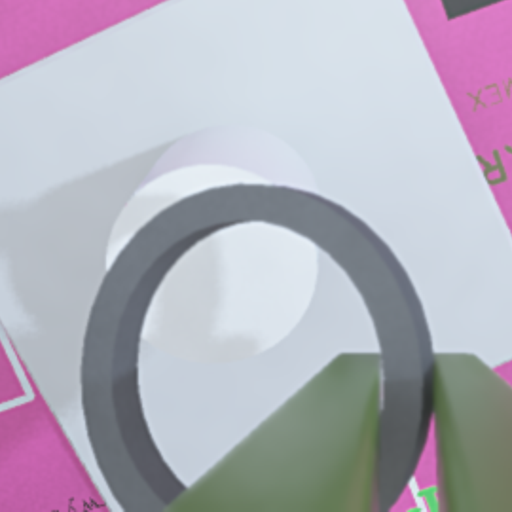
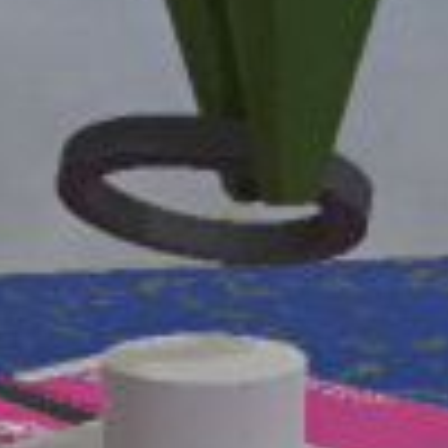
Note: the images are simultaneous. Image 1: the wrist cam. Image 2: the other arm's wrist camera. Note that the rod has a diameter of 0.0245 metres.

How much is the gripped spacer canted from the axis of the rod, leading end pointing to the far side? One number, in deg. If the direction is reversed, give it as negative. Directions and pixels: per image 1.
14
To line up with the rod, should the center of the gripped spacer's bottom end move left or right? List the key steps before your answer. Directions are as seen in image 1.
Leading end at [261, 367], rod at [212, 266]
Gap along the axis ≈ 18.5 mm
Pushed straight on, it lands at [275, 287]
Its miss has a component of 66.2 px right
Scale that way ≈ 8.58 px/mm
Offset = 66.2 / 8.58 = 7.7 mm
Answer: Left
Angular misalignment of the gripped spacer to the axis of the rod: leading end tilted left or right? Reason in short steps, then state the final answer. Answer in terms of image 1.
Leading end at [261, 367]
10 mm back along its center line: [210, 384]
If it were straight, that would be at [251, 426]
The difference has a component of 50.3 px left
At about 11.63 px/mm, that's 50.3 / 11.63 = 4.3 mm
Its rear end leans asin(4.3 / 10) = 25° that way, so its leading end points right
Answer: Right
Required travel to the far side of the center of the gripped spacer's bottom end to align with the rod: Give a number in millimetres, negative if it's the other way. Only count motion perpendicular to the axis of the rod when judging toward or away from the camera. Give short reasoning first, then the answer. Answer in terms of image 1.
Image 1: leading end at [261, 367], rod at [212, 266]
Image 2: leading end at [206, 215], rod at [202, 356]
Let g be the gap along the axis, d the offset away from image 1's camera, and s the offset to the right in image 1
s ≈ 7.7 mm
In image 1 it looks 7.6 mm out along the axis: 0.41 g + 0.91 d - 0.08 s = 7.6
In image 2 it looks 16.0 mm out along the axis: 0.97 g - 0.03 d - 0.24 s = 16.0
Solving: g = 18.4 mm, d = 0.7 mm
Answer: -0.7
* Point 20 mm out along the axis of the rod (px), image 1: [182, 350]
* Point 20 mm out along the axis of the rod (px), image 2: [204, 192]
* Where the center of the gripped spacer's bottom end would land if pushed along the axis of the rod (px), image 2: [205, 373]
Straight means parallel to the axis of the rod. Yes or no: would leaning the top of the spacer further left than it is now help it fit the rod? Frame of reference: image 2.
yes
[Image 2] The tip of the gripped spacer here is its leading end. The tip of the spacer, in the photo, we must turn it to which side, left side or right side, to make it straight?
right
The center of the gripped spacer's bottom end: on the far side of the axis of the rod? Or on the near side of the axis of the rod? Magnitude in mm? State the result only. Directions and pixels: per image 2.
7.7 mm to the near side
